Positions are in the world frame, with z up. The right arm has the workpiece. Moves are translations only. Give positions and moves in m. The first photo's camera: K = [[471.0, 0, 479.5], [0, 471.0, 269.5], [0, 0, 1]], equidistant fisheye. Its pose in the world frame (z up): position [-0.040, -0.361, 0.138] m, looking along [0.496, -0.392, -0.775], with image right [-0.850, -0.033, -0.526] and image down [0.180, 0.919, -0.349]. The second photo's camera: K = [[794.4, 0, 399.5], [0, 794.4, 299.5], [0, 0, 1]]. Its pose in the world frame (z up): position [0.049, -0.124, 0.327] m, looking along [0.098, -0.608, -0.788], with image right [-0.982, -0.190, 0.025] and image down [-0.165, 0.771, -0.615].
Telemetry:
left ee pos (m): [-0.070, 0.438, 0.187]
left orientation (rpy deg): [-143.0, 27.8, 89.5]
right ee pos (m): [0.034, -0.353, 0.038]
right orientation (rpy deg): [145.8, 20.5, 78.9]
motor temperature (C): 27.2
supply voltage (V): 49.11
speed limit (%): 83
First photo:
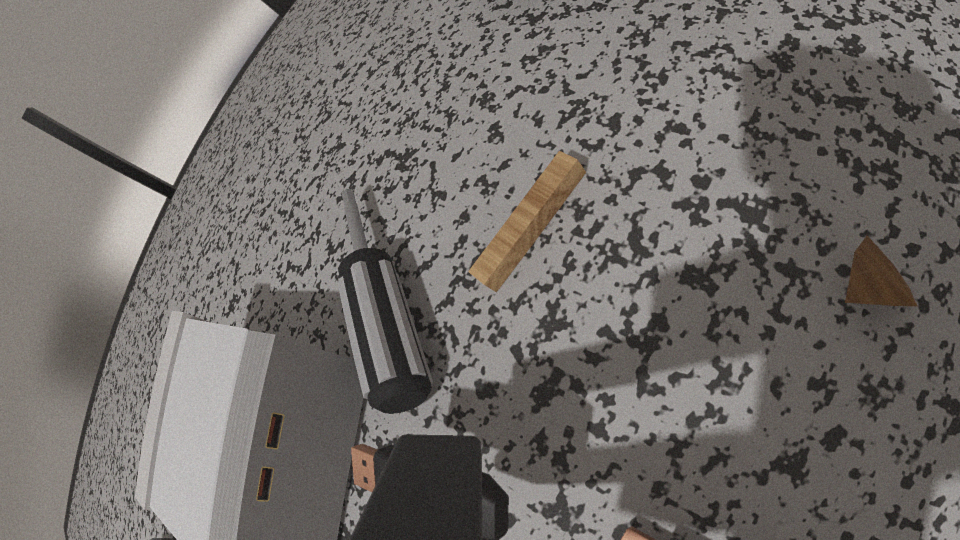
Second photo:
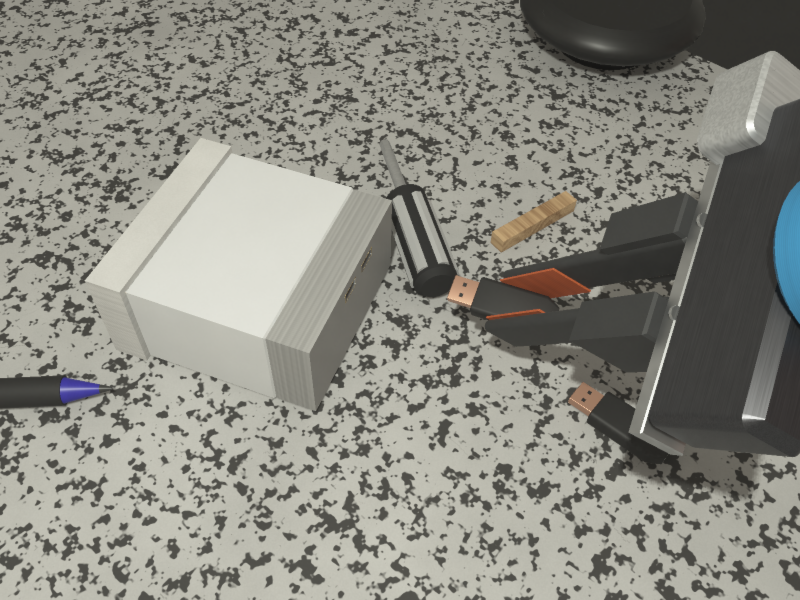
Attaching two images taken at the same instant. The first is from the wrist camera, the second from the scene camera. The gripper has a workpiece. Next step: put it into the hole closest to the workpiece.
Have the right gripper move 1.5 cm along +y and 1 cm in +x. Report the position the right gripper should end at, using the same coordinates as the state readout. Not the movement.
[0.044, -0.338, 0.038]
